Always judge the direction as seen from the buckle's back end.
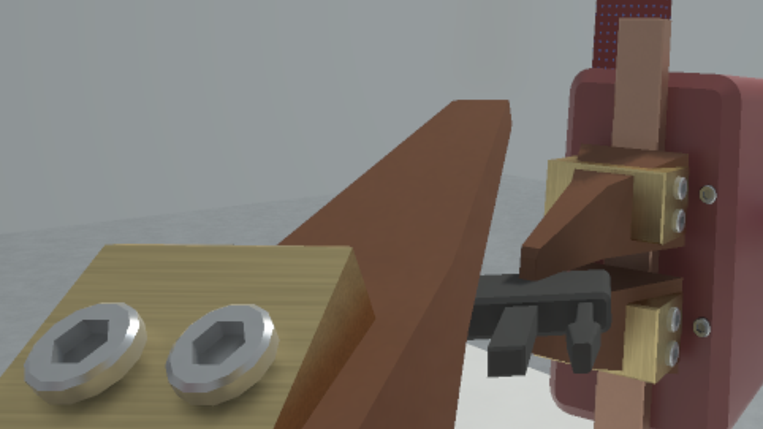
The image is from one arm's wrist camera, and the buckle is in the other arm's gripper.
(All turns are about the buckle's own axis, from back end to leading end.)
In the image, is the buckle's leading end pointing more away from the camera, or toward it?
Toward
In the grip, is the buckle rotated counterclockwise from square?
No
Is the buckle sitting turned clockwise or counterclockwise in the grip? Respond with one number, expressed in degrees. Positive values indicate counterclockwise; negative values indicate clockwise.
-5
